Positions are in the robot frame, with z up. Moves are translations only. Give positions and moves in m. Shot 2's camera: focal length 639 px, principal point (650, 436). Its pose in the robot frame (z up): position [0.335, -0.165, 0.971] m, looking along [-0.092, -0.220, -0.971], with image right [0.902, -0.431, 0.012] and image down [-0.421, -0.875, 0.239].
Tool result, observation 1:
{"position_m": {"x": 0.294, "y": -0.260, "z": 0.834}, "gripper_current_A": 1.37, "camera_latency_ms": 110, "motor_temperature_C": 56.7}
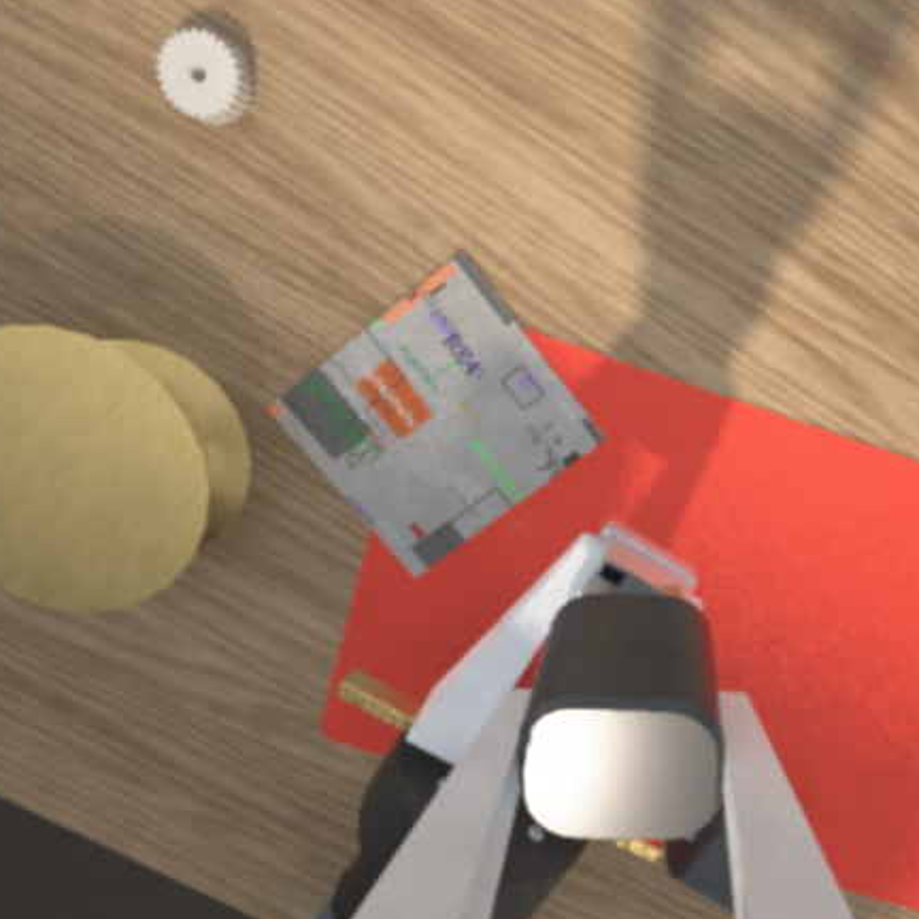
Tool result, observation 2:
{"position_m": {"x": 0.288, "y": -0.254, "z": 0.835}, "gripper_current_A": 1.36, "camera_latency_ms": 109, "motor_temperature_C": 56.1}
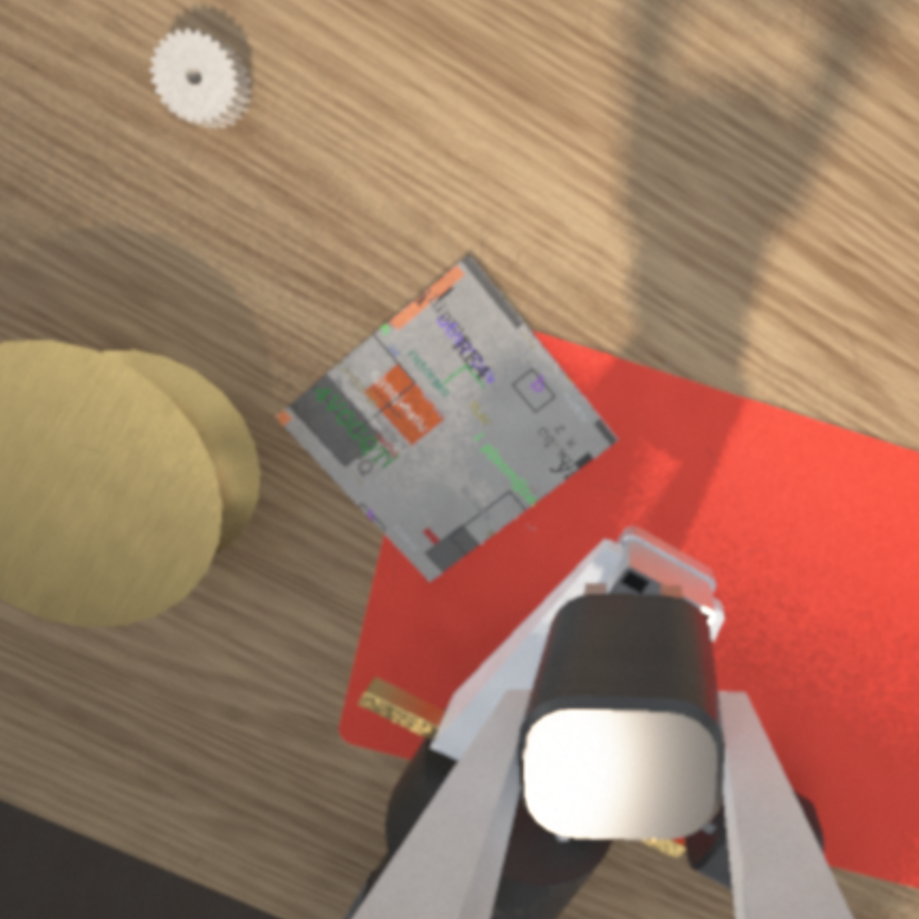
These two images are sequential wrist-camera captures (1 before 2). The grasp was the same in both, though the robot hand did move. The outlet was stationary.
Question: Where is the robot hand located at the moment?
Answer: {"x": 0.288, "y": -0.254, "z": 0.835}
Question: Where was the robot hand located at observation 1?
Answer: {"x": 0.294, "y": -0.260, "z": 0.834}
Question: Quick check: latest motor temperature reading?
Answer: 56.1 C
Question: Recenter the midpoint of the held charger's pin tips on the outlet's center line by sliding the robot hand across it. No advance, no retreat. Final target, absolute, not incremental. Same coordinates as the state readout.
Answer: {"x": 0.291, "y": -0.259, "z": 0.835}
